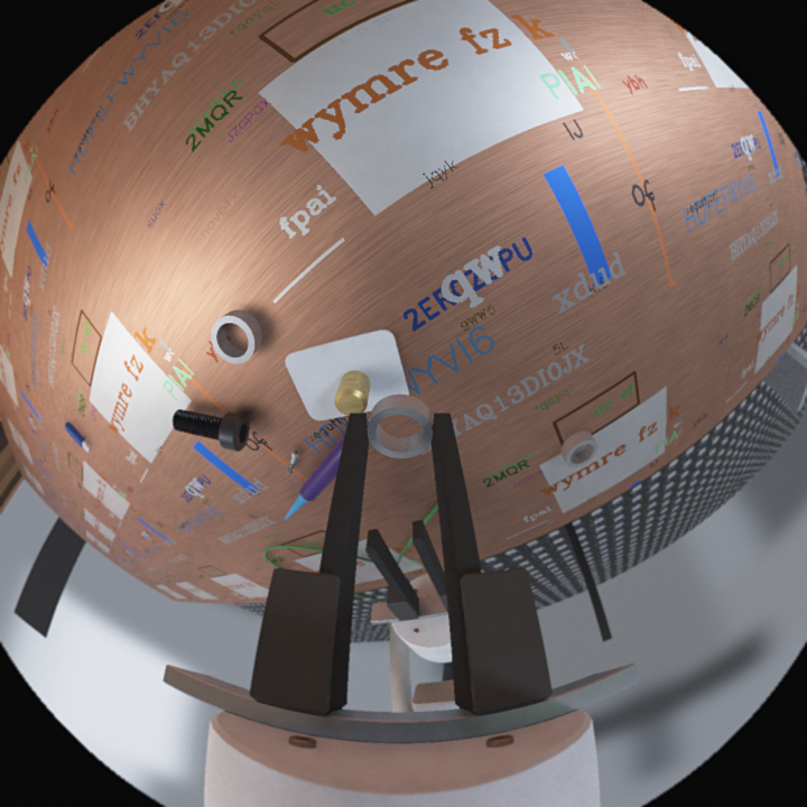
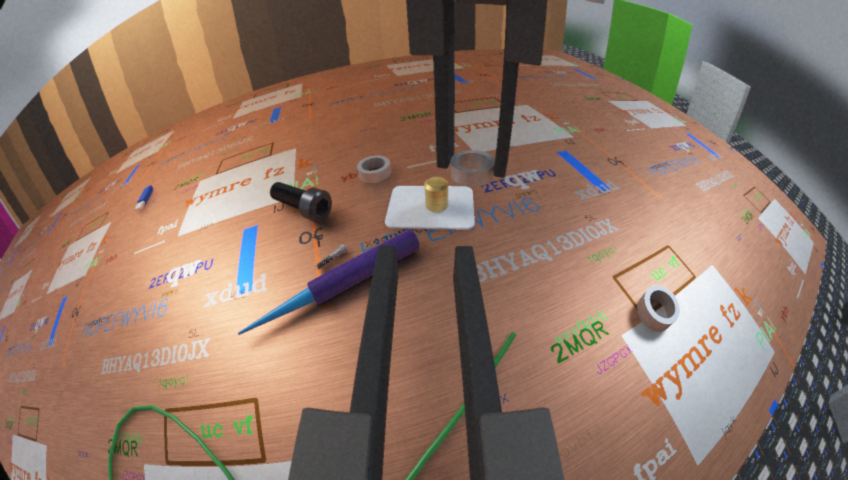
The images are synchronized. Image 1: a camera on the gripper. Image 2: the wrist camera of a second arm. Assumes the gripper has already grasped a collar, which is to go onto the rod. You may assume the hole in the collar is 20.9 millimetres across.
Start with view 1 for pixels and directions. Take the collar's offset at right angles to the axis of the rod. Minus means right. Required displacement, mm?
24.9 mm

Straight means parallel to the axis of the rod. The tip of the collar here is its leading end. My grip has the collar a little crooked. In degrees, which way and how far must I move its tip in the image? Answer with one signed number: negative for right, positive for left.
3°
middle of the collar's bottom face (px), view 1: (401, 420)
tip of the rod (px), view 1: (350, 405)
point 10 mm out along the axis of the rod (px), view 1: (347, 417)
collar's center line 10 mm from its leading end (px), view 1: (399, 433)
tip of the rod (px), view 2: (436, 181)
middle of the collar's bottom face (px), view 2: (472, 174)
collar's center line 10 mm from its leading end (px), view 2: (472, 161)
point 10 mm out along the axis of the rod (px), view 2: (435, 169)
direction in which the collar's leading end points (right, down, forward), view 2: [0.08, 0.72, 0.68]
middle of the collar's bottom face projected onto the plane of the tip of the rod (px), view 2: (472, 188)
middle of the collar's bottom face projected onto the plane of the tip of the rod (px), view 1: (401, 406)
